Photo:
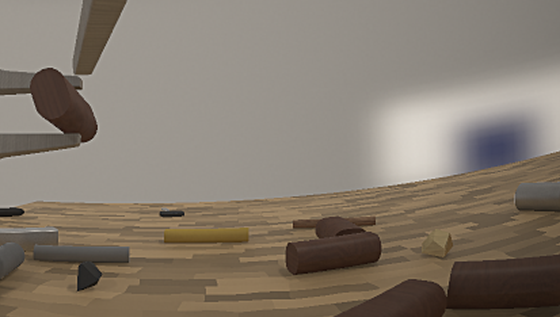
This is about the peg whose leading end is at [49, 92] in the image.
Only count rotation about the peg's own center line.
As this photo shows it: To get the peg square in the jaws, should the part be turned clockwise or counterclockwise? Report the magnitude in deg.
clockwise, 21°
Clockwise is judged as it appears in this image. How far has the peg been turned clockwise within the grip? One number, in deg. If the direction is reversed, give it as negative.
-21
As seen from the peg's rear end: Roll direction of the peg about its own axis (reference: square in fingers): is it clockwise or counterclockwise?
clockwise
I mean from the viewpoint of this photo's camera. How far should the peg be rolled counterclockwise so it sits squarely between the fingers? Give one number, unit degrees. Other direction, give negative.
-21
